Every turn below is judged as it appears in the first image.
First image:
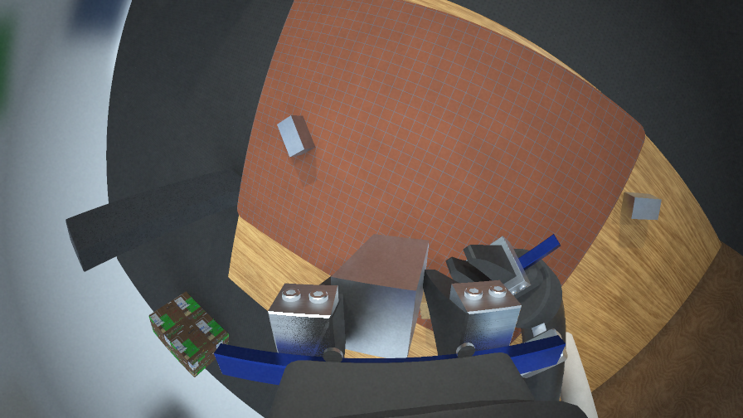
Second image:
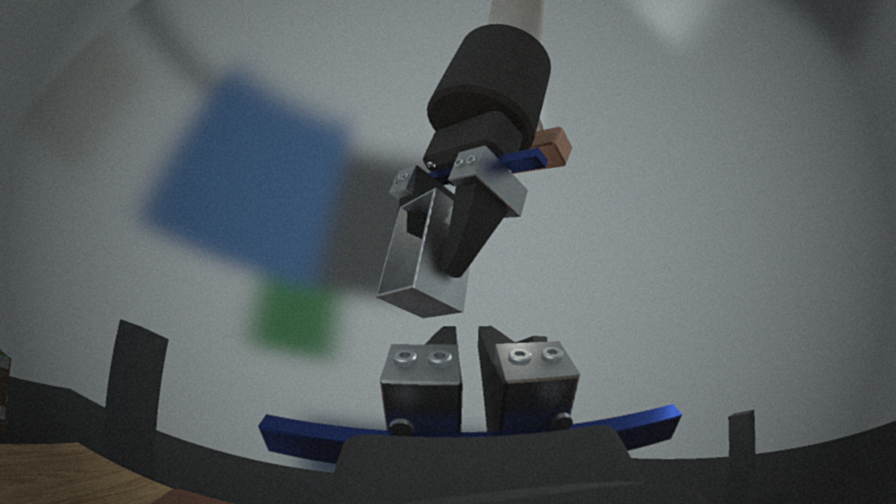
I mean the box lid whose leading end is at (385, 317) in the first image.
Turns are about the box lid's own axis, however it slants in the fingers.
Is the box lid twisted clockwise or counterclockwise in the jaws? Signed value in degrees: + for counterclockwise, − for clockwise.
-16.1

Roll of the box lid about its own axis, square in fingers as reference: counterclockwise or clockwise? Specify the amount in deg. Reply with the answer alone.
Clockwise, 16.1°
